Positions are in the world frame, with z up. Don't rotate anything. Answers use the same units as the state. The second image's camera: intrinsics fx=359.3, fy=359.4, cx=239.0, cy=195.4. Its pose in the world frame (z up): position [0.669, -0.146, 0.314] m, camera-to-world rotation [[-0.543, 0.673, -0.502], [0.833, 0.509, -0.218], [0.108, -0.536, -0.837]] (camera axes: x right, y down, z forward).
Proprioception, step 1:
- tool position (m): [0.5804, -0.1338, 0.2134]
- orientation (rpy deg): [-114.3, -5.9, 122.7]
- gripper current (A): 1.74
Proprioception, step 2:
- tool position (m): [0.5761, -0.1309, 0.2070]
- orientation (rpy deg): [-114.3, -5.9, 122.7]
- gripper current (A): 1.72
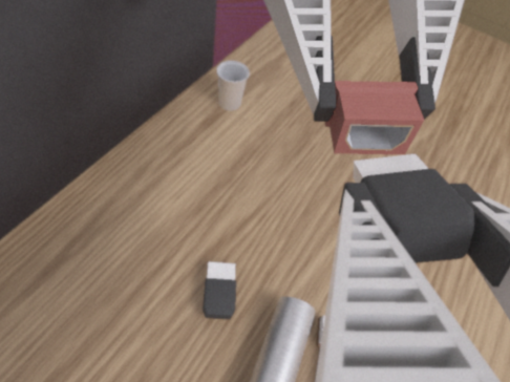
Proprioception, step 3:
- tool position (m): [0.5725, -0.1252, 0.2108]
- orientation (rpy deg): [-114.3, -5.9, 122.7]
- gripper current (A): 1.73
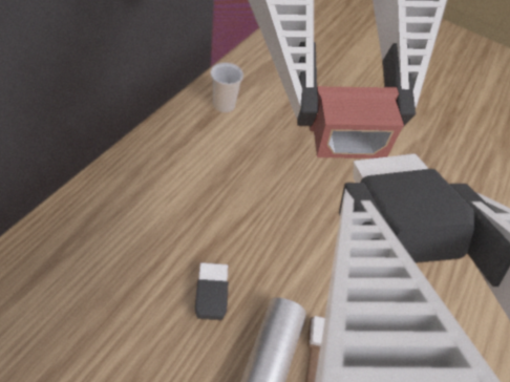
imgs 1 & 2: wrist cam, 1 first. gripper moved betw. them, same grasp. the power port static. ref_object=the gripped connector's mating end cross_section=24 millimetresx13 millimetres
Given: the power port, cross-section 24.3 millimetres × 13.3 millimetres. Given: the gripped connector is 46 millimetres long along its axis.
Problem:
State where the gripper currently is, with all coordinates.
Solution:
[0.5725, -0.1252, 0.2108]
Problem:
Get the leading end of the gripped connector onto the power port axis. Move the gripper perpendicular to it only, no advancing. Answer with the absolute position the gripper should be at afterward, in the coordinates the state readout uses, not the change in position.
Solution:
[0.5767, -0.1321, 0.2111]
